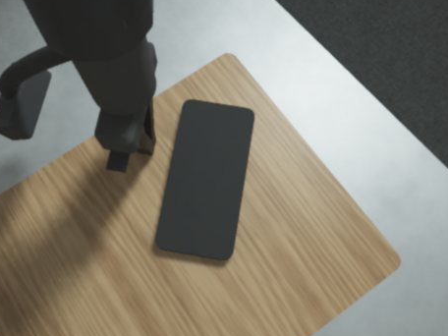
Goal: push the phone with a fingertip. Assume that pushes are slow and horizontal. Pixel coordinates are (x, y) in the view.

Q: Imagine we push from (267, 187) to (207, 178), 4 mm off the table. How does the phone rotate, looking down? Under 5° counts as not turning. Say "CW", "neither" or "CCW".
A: neither
